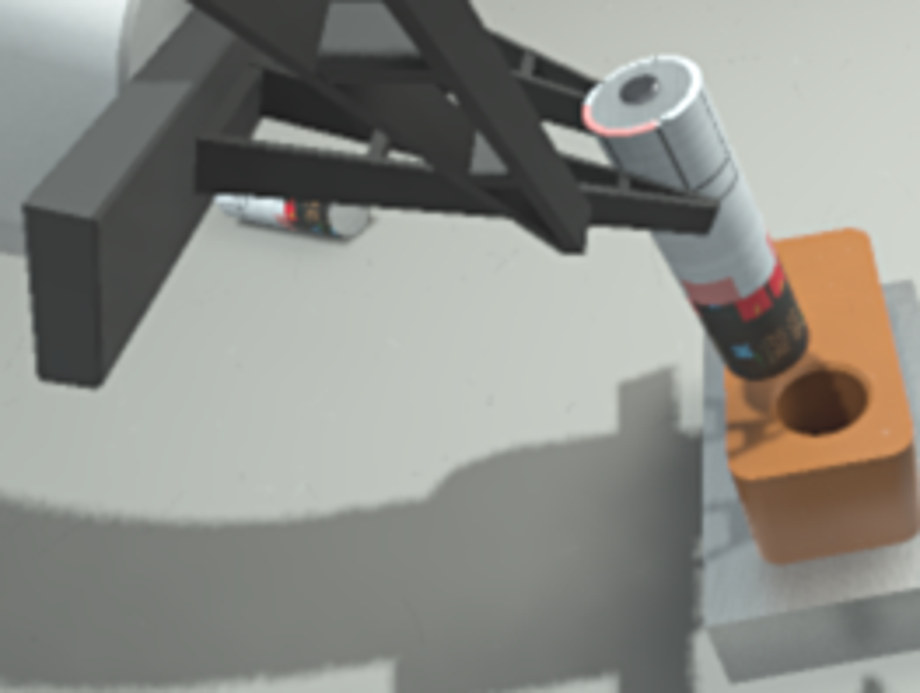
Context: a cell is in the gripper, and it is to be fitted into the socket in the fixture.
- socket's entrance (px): (821, 397)
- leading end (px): (766, 345)
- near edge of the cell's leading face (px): (774, 379)
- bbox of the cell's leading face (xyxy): [722, 310, 810, 382]
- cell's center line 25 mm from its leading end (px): (729, 271)
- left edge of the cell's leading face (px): (723, 359)
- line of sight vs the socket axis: 45°
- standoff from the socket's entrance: 15 mm
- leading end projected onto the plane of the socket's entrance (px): (778, 391)
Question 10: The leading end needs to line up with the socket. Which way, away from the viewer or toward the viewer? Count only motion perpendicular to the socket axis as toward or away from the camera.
toward
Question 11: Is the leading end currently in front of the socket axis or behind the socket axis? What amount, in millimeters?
behind, 5 mm
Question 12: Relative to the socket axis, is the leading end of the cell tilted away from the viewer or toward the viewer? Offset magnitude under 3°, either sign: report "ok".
away
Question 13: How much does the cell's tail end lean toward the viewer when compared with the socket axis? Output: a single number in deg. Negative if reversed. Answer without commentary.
6
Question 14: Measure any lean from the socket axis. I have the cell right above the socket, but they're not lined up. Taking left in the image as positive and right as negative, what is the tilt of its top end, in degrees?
8°
